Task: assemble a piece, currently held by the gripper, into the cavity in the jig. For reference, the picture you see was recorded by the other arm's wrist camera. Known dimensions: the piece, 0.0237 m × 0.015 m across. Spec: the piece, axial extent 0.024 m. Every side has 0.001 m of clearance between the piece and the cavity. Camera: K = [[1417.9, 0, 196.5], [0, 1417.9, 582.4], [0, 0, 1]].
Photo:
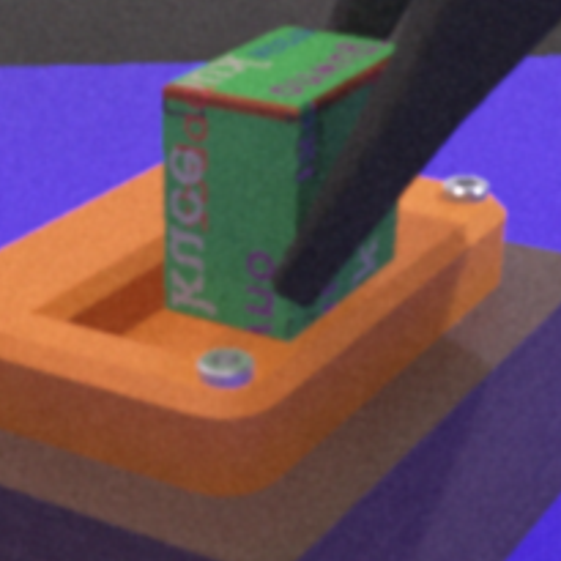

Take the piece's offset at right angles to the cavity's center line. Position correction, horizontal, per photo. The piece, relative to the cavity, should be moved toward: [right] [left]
Left
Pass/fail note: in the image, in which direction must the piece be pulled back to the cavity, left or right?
Left
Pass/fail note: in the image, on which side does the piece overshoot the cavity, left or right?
Right
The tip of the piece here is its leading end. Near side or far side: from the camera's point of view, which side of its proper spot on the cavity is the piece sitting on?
Near side
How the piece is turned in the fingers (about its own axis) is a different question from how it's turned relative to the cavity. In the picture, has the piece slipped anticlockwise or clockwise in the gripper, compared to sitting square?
clockwise
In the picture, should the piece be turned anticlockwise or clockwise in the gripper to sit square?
anticlockwise
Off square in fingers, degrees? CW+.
+30.9°
